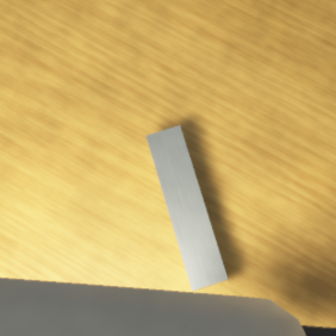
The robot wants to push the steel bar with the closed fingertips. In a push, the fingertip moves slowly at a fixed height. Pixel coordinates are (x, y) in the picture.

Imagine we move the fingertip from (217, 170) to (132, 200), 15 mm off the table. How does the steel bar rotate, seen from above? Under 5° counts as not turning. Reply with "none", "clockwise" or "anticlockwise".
anticlockwise
